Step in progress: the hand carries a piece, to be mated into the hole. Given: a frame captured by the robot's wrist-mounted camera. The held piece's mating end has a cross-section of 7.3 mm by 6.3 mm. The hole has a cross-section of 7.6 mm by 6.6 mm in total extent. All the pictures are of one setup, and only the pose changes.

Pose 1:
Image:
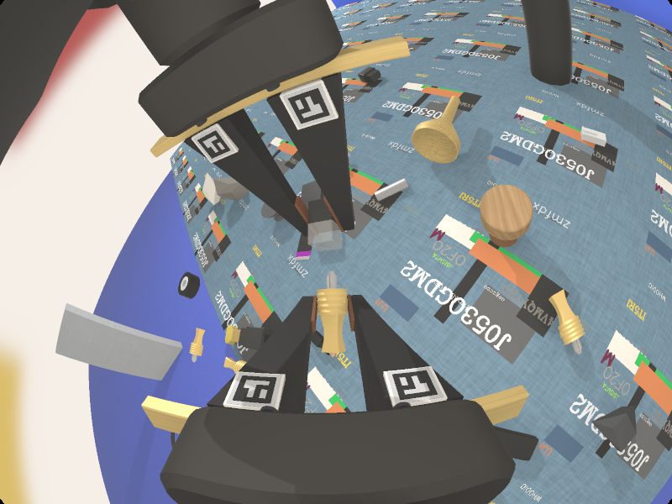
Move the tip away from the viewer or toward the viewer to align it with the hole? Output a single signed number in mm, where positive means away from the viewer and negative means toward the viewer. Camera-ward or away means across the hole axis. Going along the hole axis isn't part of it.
-7.4
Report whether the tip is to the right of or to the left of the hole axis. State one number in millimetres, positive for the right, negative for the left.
+3.0
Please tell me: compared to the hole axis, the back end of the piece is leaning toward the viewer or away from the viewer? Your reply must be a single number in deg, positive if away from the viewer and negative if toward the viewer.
+2
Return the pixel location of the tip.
(331, 271)

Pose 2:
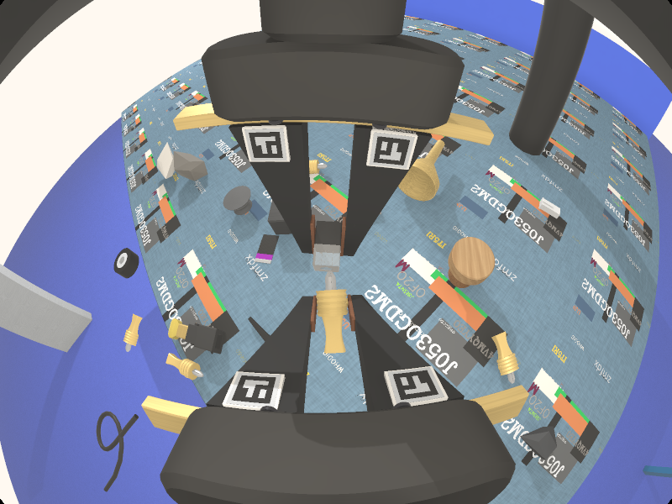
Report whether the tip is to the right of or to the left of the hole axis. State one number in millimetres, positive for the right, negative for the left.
+2.2
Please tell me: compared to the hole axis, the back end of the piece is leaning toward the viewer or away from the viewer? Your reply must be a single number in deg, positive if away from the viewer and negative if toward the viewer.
+6
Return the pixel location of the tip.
(329, 271)

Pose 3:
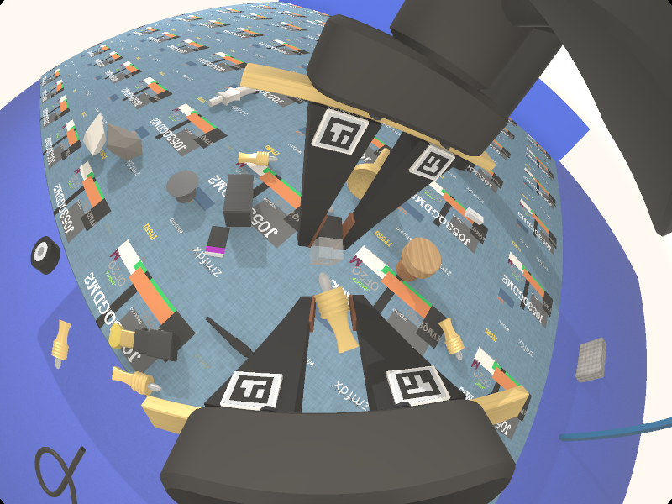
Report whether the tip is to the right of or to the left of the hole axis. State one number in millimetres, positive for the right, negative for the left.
-2.9
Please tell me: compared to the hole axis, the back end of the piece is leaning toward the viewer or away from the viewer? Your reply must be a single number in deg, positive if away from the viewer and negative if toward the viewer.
+6
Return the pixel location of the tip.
(321, 272)

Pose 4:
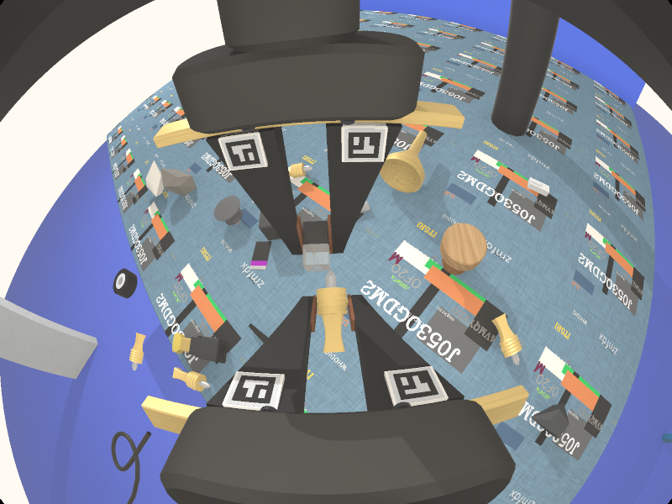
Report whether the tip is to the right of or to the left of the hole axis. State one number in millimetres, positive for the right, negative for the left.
+7.9
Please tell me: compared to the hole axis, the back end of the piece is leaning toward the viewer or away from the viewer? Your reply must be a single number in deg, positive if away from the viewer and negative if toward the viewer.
-1
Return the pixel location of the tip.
(330, 271)

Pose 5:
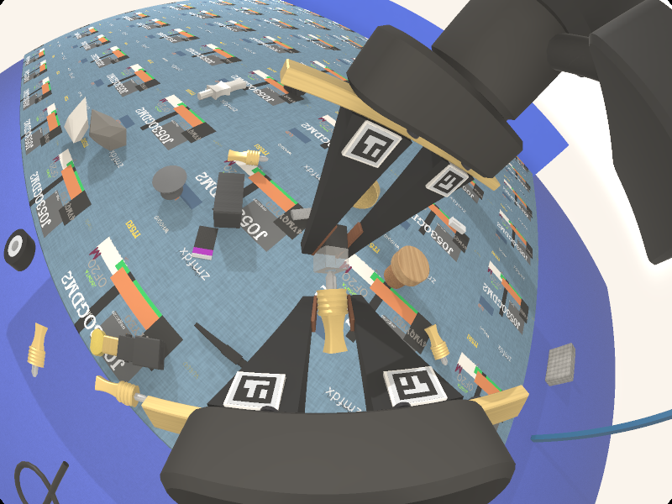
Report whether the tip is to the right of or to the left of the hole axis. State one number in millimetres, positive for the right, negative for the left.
-0.1
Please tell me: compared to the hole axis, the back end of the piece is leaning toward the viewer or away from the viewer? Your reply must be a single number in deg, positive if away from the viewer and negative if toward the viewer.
+3
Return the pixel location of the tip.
(330, 271)

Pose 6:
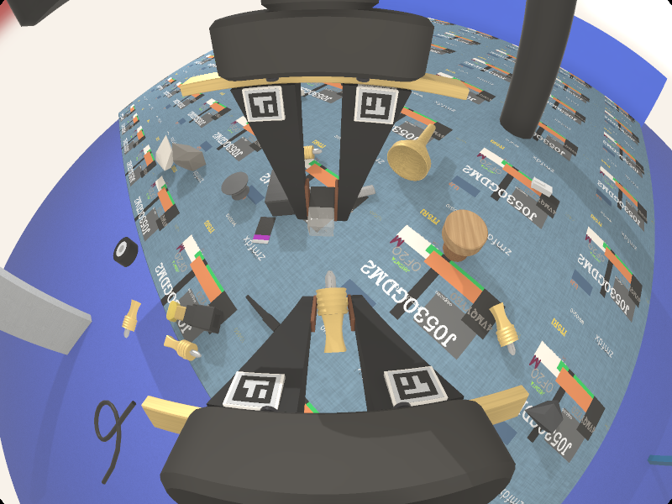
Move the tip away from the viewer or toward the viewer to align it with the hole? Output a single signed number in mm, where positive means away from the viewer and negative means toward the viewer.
-3.4
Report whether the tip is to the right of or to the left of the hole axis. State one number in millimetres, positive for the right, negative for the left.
+6.7
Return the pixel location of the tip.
(329, 271)

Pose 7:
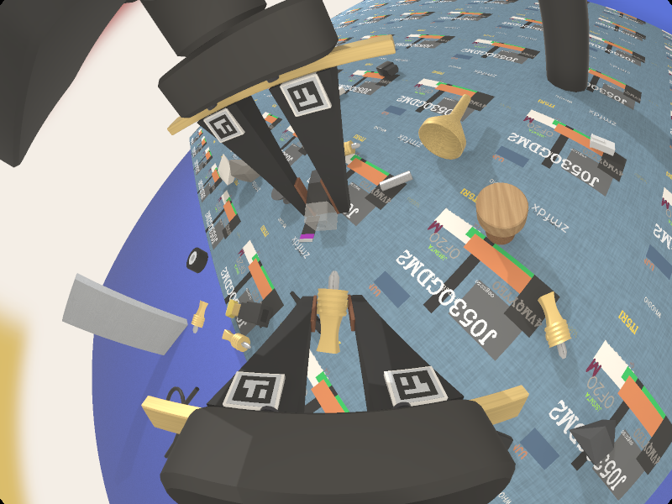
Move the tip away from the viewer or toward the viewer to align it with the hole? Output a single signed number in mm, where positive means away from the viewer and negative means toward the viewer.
+1.2
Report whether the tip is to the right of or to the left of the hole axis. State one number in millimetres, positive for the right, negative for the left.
+10.6
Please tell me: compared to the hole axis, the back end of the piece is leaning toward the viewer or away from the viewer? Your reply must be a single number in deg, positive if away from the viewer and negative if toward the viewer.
+2
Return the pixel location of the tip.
(334, 271)

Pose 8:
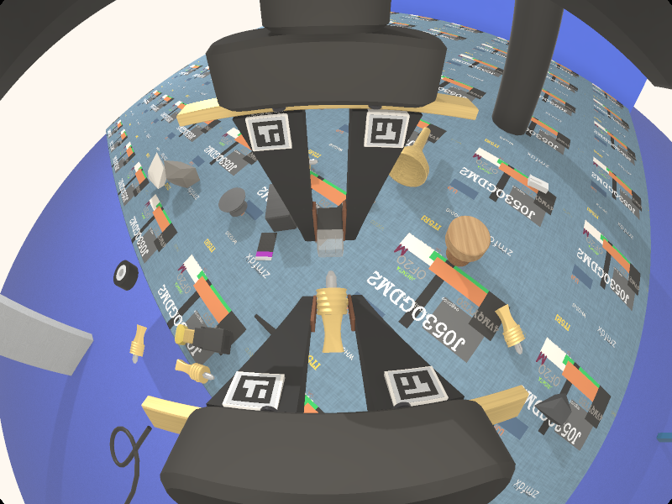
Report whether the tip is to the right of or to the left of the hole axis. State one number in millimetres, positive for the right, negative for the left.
0.0
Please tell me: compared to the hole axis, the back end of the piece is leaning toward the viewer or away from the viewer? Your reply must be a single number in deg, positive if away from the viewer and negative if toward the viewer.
0
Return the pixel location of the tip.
(331, 271)
